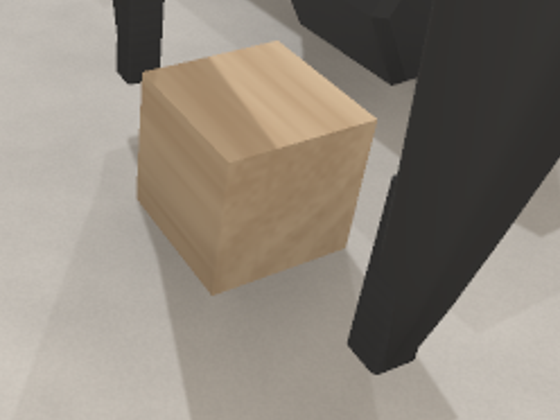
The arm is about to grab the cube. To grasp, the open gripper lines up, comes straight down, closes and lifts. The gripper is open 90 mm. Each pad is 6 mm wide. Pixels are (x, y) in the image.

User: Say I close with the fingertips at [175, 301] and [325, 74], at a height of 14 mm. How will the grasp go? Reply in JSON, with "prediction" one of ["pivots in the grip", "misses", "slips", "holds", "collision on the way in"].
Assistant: {"prediction": "holds"}
